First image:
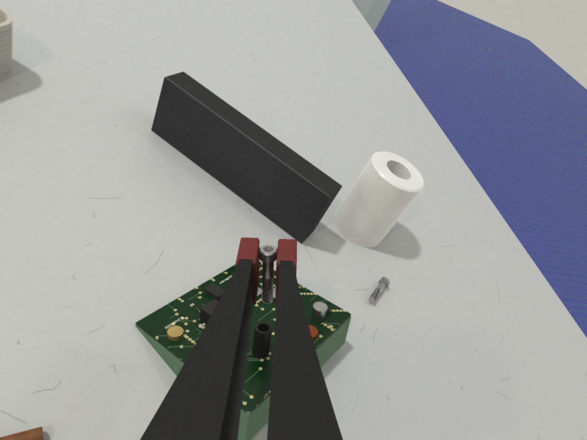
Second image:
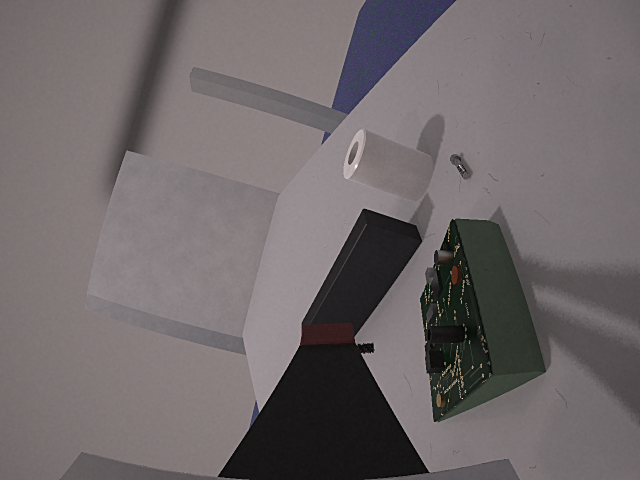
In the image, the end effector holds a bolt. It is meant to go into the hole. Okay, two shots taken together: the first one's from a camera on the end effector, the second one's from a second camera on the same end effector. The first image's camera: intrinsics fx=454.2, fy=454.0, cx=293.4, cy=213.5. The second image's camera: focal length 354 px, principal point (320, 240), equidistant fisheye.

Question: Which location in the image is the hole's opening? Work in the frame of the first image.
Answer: (263, 327)
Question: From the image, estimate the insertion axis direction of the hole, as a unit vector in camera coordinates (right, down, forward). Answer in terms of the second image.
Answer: [1.00, 0.04, -0.02]
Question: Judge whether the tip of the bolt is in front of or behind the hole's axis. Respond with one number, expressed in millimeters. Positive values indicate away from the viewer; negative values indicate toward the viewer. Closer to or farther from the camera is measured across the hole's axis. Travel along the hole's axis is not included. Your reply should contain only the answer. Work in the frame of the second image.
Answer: -9
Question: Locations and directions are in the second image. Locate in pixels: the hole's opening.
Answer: (429, 334)
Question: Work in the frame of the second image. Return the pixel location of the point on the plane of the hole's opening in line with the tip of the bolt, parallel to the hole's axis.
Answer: (436, 347)
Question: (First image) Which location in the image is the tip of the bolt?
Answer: (267, 299)
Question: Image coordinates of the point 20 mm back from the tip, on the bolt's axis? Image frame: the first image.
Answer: (268, 252)
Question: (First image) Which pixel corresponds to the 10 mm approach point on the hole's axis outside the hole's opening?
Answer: (266, 308)
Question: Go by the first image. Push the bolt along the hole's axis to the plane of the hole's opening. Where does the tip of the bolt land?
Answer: (261, 347)
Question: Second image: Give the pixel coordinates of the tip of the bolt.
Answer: (373, 347)
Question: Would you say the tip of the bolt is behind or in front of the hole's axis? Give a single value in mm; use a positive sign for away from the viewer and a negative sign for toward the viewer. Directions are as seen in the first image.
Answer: -10
